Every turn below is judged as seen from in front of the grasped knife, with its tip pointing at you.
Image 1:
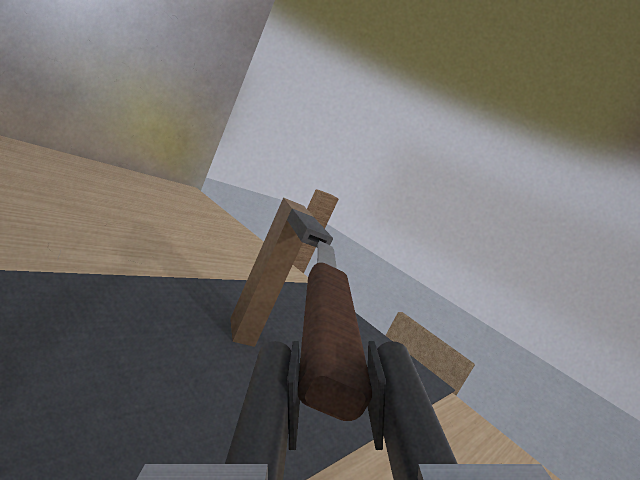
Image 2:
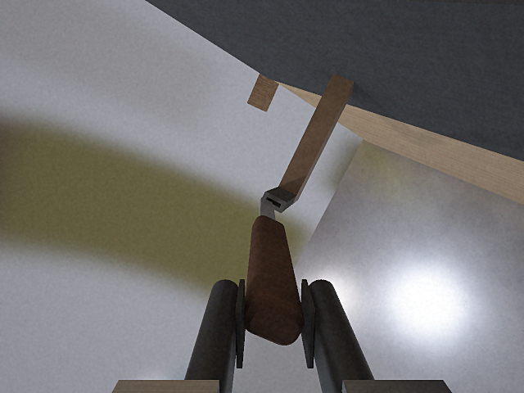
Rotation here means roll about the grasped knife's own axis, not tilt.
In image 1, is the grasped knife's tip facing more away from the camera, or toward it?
away
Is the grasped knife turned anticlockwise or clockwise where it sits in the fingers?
anticlockwise
